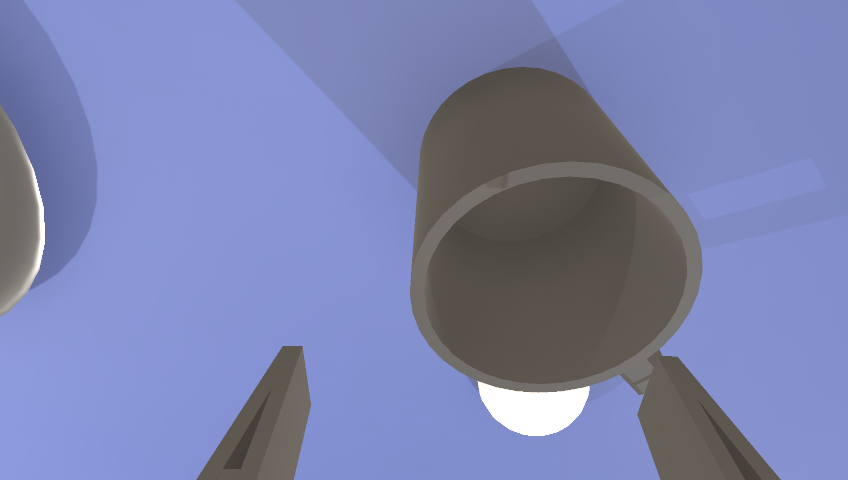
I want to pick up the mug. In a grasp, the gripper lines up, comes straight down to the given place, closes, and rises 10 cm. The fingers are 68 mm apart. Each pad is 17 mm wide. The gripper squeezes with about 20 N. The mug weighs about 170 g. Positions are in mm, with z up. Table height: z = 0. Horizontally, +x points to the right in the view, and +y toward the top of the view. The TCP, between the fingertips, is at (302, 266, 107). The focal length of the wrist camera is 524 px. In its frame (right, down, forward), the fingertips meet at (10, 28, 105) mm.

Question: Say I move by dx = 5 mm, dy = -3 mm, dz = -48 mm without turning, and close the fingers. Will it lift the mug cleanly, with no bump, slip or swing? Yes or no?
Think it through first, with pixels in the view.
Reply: Open fingertips: (362, 257) and (605, 263)
Their height above the table: 59 mm
Way in: clear.
The fingers overlap it by 19 mm from their tips.
Width at the pads: 5 mm
Once gripped, the pads press on it about 5° from head-on.
Weight: about 170 g
Center of mass: (537, 219), 37 mm horizontally from the middle of where it's gripped
The pads can hold that.
Answer: Yes

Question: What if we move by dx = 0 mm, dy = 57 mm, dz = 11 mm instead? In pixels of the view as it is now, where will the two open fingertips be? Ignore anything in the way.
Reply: (233, 123) and (782, 136)

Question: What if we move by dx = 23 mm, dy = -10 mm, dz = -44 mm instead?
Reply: (424, 284) and (667, 290)
